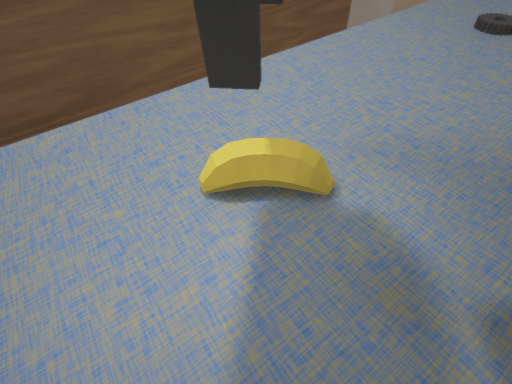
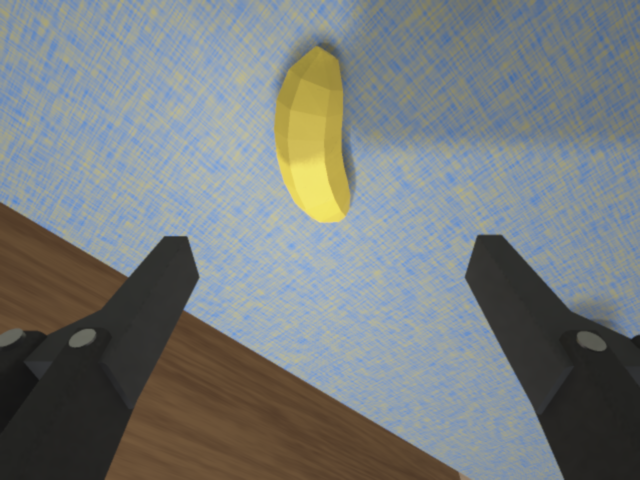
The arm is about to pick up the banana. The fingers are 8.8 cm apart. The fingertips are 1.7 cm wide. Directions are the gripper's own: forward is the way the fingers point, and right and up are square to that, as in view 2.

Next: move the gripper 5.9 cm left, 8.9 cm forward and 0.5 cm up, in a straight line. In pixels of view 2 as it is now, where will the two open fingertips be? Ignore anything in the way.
(141, 151) and (302, 149)

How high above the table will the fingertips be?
1.5 cm

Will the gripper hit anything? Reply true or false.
true

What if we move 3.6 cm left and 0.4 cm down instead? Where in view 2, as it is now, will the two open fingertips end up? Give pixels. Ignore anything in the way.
(89, 267) and (354, 266)

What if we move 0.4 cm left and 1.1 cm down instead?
(189, 283) and (449, 283)
